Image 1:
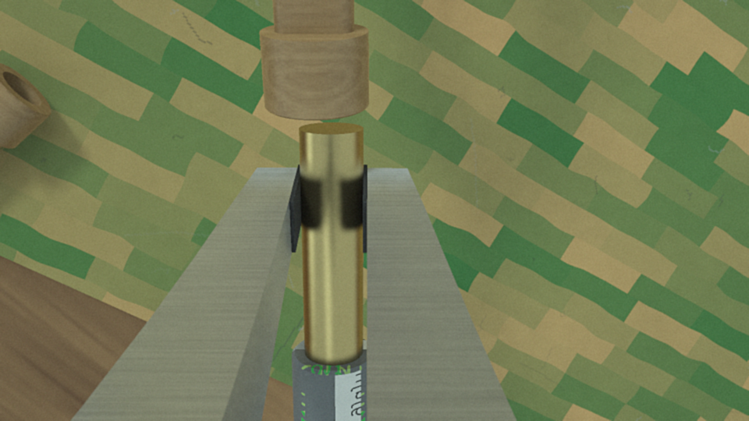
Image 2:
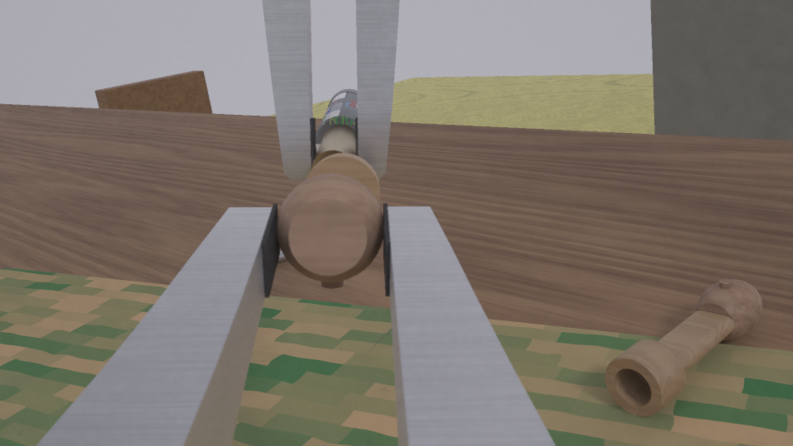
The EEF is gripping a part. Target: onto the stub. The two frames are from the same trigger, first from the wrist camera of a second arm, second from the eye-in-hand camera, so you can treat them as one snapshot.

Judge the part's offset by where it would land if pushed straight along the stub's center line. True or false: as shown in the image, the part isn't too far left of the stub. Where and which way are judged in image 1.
False
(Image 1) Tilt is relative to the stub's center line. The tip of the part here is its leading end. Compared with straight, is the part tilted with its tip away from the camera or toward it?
It's tilted with its tip away from the camera.
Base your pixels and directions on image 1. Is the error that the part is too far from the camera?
Yes
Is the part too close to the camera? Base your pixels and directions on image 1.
No.
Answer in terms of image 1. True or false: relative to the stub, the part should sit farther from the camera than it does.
False
